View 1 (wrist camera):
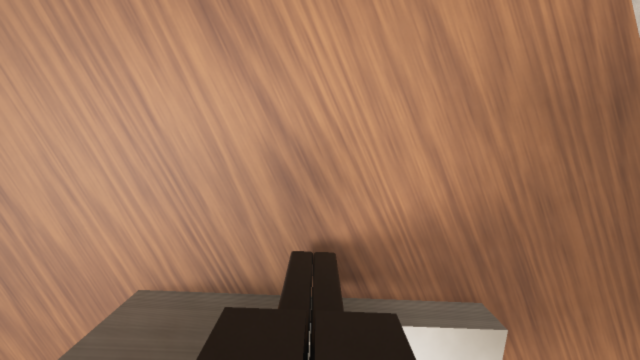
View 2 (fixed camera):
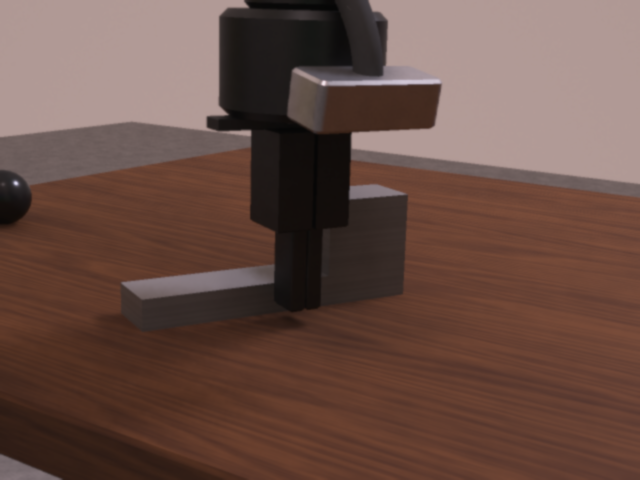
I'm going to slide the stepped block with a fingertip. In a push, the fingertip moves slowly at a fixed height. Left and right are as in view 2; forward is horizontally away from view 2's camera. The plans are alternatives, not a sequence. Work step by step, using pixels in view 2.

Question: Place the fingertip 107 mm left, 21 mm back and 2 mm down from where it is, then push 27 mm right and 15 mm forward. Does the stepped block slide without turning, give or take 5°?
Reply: Center of mass: (306, 261)
Path: (84, 317) to (143, 309)
The line of the push goes through the center of mass.
That leaves almost no lever to turn it.
Answer: Yes

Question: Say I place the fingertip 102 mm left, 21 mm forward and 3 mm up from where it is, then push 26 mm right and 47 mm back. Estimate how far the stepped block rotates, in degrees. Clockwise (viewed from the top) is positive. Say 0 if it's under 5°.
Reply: Center of mass: (306, 261)
Path: (110, 283) to (144, 311)
Looking along the push, its line passes 102 mm right of the center of mass.
Pushing on the right turns it counterclockwise.
Answer: -21
